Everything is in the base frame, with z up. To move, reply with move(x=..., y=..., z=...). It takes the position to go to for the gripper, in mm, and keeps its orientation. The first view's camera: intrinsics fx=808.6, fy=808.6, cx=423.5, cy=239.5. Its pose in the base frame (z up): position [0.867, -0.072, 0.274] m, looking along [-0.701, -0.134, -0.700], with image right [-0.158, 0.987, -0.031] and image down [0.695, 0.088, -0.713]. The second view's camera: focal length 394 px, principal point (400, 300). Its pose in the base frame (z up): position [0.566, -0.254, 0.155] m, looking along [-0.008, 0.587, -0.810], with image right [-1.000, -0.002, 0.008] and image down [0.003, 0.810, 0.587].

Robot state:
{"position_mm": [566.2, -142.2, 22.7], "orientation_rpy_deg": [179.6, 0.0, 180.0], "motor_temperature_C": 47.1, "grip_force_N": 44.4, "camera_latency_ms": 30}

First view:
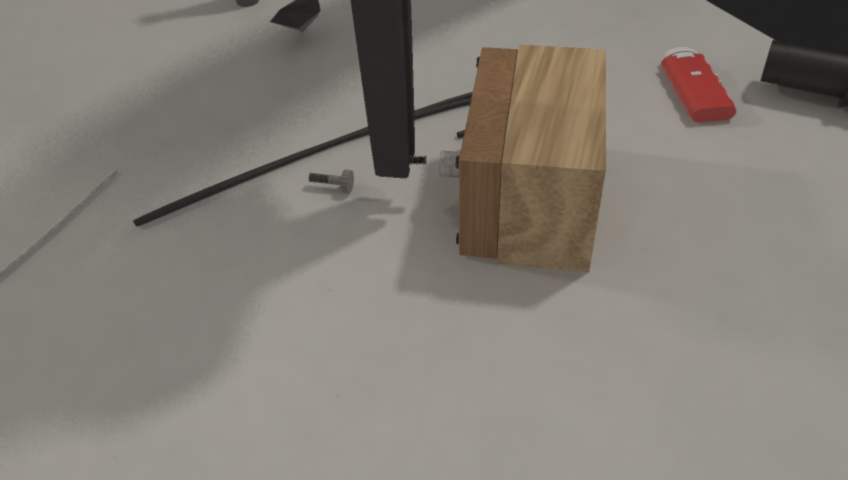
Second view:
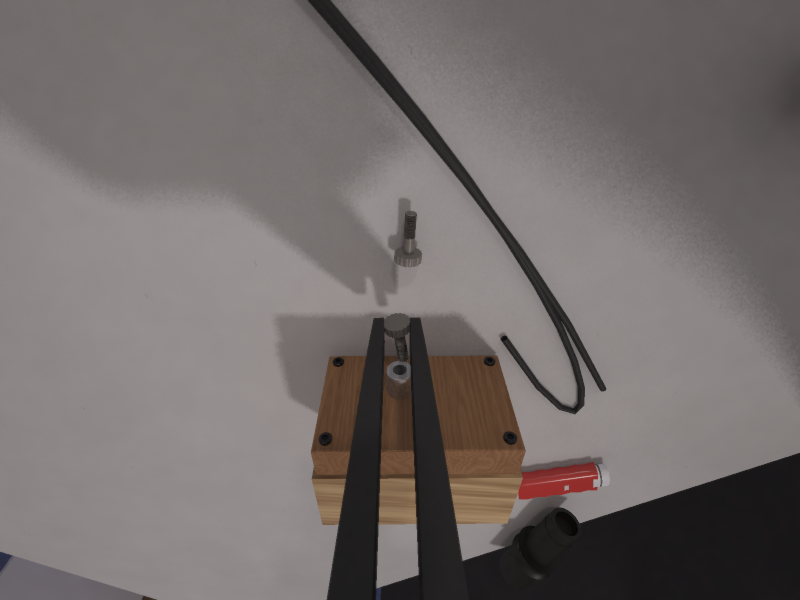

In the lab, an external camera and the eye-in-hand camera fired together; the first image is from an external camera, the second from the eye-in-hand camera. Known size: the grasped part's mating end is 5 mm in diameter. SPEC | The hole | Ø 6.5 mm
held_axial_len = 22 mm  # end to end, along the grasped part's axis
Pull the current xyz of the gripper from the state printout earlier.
[566.2, -142.2, 22.7]

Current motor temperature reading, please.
47.1 C
